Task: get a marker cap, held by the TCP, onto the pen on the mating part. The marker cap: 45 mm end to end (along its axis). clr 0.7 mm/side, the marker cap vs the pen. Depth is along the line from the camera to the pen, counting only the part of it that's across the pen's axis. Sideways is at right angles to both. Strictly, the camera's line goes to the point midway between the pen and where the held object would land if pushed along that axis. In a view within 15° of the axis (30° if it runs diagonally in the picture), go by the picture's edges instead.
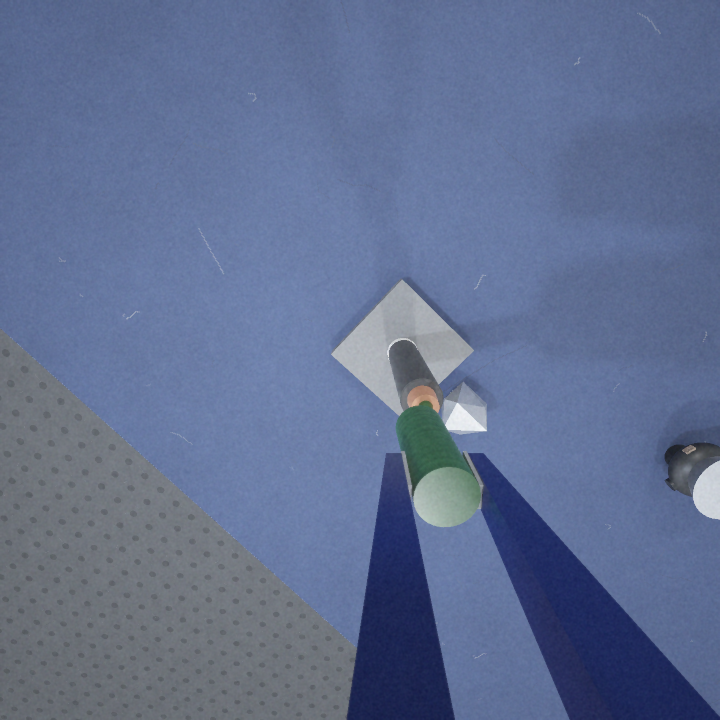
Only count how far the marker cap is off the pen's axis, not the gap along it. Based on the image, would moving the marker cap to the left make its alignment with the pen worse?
Yes
